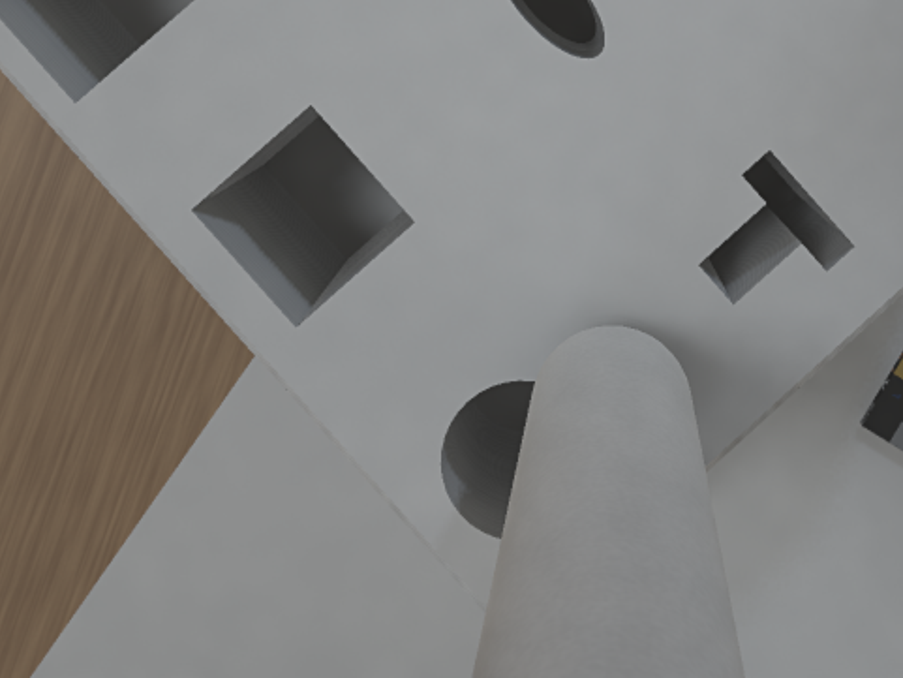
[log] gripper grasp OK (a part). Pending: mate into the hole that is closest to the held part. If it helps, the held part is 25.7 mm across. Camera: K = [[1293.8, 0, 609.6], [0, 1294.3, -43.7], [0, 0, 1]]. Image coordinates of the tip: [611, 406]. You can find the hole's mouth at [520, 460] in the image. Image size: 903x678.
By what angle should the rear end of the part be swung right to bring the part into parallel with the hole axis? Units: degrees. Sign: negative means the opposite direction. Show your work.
Tip at [611, 406]
50 mm back along its center line: [610, 536]
If it were straight, that would be at [628, 542]
The difference has a component of 18.0 px left
At about 8.25 px/mm, that's 18.0 / 8.25 = 2.2 mm
Its rear end leans asin(2.2 / 50) = 3° that way, so its tip points right
=> +3
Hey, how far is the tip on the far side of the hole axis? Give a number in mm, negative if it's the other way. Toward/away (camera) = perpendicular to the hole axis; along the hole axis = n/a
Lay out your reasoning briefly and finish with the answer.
Tip at [611, 406], hole at [520, 460]
Gap along the axis ≈ 5.3 mm
Pushed straight in, it lands at [610, 396]
Its miss has a component of 62.1 px toward the camera
Scale that way ≈ 6.16 px/mm
Offset = 62.1 / 6.16 = 10.1 mm
=> -10.1
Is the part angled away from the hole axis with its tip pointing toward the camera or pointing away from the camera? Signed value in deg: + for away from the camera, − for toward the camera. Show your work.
Tip at [611, 406]
50 mm back along its center line: [610, 536]
If it were straight, that would be at [628, 542]
The difference has a component of 6.7 px toward the camera
At about 8.32 px/mm, that's 6.7 / 8.32 = 0.8 mm
Its rear end leans asin(0.8 / 50) = 1° that way, so its tip points away from the camera
=> +1
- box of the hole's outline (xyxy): [441, 381, 600, 540]
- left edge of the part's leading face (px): [531, 407]
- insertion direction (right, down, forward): [-0.04, 0.02, 1.00]
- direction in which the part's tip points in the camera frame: [0.00, 0.03, 1.00]
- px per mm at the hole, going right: 6.1
